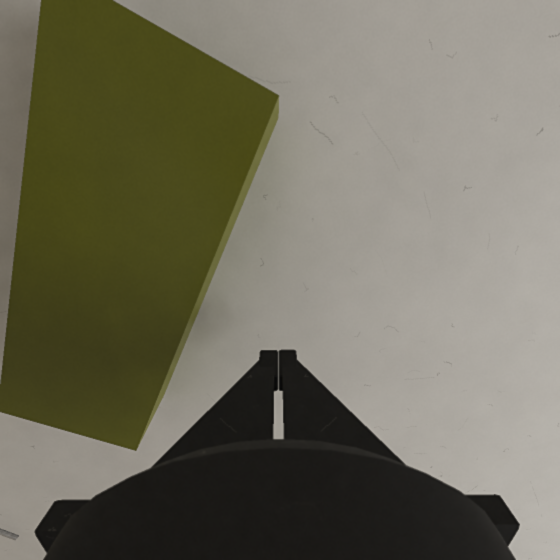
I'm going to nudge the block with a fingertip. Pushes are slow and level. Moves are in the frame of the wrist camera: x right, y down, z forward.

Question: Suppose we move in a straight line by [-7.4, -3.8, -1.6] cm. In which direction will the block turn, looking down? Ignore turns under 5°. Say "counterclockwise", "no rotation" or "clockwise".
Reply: no rotation

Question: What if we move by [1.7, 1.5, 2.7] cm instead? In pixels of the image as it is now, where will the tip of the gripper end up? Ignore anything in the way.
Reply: [309, 370]

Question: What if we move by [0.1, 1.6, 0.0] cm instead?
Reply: [281, 393]

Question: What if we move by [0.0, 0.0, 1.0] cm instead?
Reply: [278, 350]

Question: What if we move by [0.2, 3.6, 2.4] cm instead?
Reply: [282, 410]

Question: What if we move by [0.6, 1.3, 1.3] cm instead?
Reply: [291, 375]

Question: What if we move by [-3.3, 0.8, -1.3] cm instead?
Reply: [193, 387]

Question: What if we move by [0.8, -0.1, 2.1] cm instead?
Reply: [294, 342]
